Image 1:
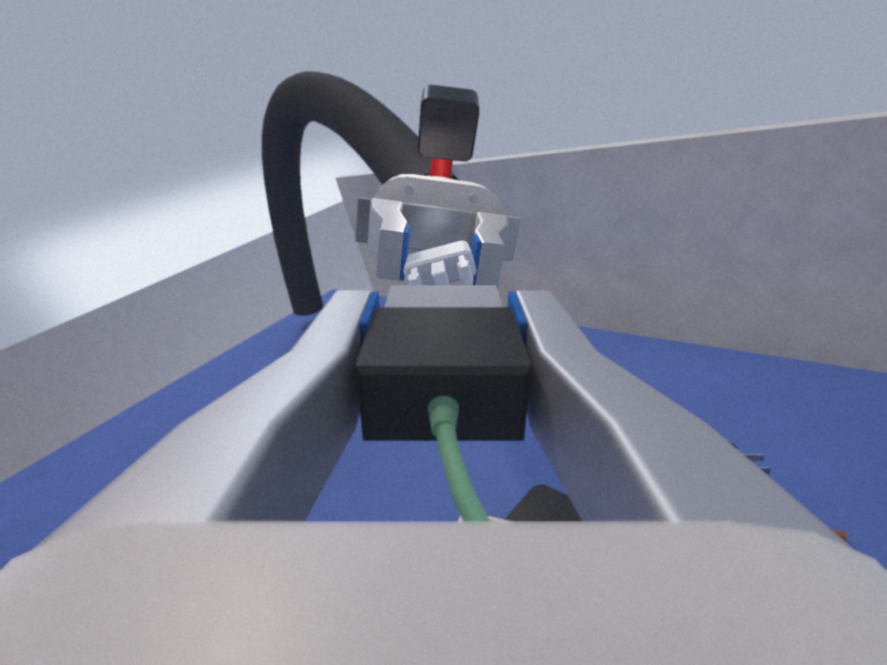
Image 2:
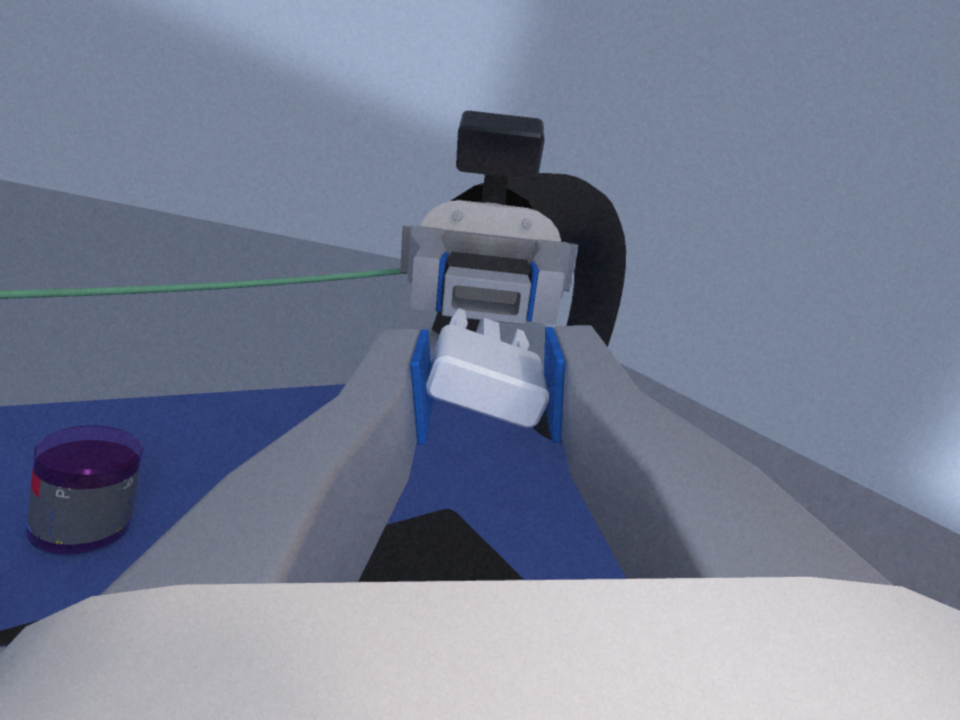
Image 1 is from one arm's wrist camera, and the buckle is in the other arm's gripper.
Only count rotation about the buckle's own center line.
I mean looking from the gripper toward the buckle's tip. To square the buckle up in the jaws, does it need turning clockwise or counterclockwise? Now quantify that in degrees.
22 degrees counterclockwise

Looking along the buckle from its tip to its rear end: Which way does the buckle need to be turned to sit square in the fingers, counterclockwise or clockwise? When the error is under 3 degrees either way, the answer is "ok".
Clockwise

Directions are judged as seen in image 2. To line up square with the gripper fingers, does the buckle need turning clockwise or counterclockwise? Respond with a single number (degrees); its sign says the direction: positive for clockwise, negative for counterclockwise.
-22
